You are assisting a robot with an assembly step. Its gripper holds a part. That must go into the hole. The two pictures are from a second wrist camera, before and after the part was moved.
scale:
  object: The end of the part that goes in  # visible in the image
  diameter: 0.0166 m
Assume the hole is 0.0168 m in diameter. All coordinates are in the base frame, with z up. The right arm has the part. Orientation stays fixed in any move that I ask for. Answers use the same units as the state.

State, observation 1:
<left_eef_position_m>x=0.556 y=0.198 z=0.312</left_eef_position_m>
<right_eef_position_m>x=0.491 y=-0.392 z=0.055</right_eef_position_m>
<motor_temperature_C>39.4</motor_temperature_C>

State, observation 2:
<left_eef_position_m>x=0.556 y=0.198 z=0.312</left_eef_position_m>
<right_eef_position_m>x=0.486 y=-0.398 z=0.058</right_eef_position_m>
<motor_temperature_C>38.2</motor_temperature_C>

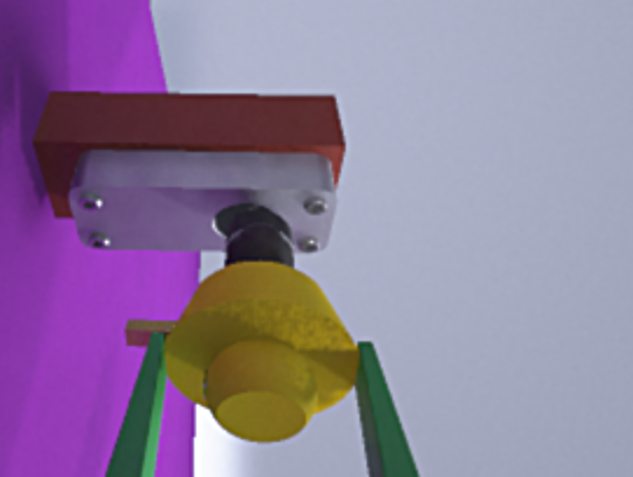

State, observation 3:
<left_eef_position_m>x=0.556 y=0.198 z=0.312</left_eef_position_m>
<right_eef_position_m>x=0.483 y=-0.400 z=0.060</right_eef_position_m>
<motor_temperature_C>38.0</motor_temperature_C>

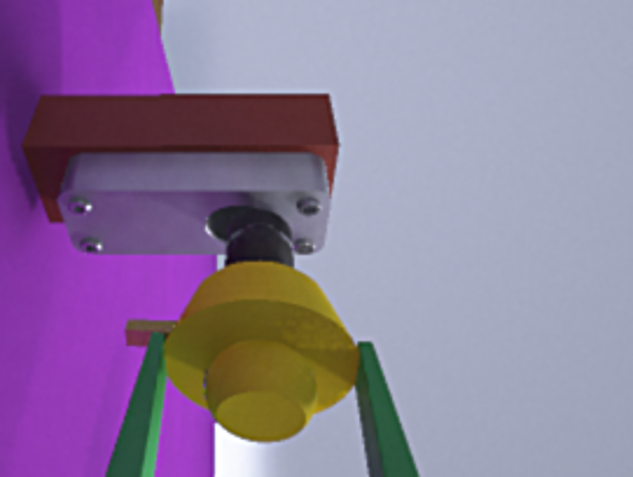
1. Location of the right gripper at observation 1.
x=0.491 y=-0.392 z=0.055
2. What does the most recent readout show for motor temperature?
38.0 C
